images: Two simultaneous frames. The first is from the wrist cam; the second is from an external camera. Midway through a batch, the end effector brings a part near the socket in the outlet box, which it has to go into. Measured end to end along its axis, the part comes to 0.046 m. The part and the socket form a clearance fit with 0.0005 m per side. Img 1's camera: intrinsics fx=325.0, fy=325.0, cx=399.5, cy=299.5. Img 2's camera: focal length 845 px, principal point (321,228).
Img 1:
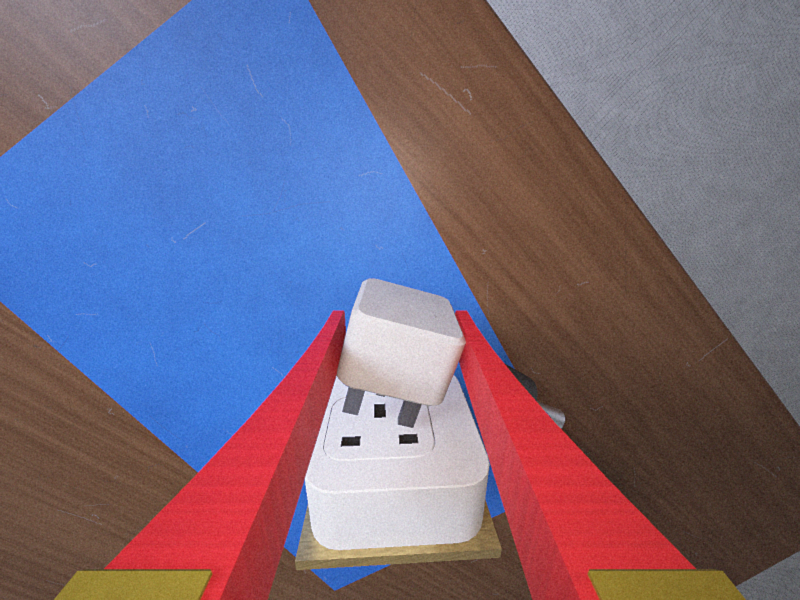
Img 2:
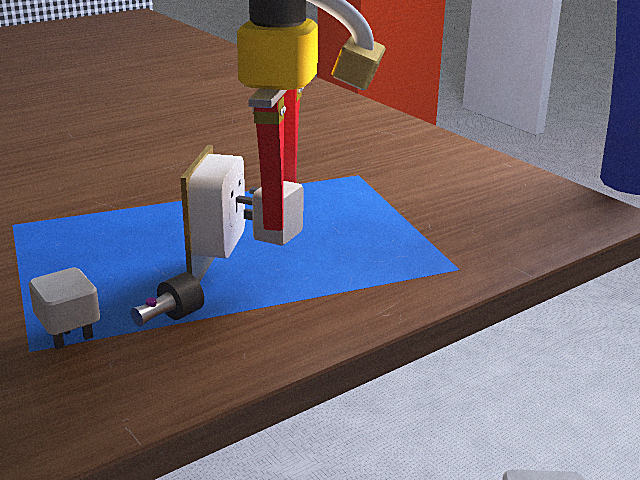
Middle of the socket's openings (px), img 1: (379,422)
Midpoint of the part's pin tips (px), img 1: (379,402)
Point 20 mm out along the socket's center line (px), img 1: (378,381)
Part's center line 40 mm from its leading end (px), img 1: (405,317)
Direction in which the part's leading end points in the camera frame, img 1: [-0.27, 0.90, 0.33]
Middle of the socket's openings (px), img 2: (236,198)
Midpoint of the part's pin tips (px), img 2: (244,204)
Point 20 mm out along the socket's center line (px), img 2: (260,200)
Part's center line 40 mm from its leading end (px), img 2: (287,213)
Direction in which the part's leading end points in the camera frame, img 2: [-0.90, -0.19, 0.39]
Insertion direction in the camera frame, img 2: [-0.98, -0.09, 0.15]
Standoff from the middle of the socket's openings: 6.5 mm
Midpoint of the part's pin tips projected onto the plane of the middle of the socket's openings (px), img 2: (236,204)
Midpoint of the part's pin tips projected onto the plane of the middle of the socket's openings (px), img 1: (379,414)

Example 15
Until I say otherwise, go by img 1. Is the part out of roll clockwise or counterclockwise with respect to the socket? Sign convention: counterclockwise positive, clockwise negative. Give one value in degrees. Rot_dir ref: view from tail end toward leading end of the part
-3

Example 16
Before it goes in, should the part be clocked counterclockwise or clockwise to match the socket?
counterclockwise

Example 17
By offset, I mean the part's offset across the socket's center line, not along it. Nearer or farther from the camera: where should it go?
nearer

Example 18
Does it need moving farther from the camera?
No.

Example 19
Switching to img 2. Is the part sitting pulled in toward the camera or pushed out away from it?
Pushed out away from the camera, 2.2 mm.

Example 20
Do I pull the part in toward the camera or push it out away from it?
Pull it in toward the camera, 2.2 mm.

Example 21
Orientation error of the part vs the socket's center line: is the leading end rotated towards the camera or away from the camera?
Away

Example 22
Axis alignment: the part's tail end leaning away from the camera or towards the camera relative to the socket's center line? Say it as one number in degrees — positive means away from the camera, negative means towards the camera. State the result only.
-15
